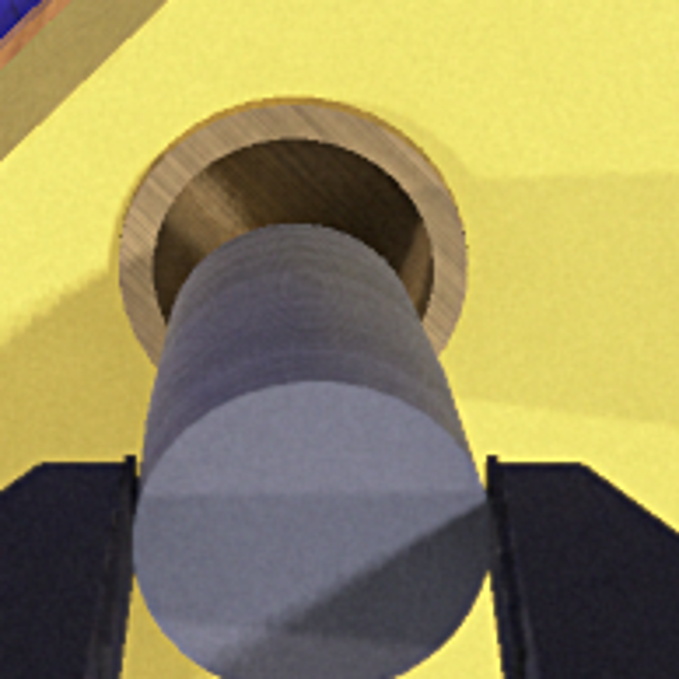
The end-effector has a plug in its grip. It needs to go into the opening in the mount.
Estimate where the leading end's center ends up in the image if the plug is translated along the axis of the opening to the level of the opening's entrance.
(293, 289)
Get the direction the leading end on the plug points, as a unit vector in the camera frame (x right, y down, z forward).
[-0.05, -0.46, 0.88]
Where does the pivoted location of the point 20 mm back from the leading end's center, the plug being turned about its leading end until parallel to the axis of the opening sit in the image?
(290, 466)
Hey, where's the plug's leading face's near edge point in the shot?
(294, 223)
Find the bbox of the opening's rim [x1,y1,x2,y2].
[153, 139, 433, 398]
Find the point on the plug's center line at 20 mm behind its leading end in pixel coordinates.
(304, 464)
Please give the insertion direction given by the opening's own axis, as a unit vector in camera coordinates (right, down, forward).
[0.00, -0.47, 0.88]
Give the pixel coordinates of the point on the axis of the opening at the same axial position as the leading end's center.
(292, 322)
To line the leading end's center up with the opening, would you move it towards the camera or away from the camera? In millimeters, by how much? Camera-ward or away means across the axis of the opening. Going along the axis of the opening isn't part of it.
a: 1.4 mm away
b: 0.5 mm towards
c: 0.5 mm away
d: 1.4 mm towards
d
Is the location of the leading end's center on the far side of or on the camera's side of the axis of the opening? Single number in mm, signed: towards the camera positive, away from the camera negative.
-1.4
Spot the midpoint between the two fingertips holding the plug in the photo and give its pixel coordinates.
(311, 492)
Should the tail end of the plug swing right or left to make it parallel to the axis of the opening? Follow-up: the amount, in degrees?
2.7 degrees left
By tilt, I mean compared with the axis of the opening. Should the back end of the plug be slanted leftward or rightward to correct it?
It should be slanted leftward.
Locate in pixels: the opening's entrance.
(293, 272)
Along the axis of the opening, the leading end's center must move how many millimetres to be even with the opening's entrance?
9.4 mm
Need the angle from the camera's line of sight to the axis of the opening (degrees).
22.6
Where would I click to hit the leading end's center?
(292, 340)
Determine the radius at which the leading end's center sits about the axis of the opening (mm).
1.4
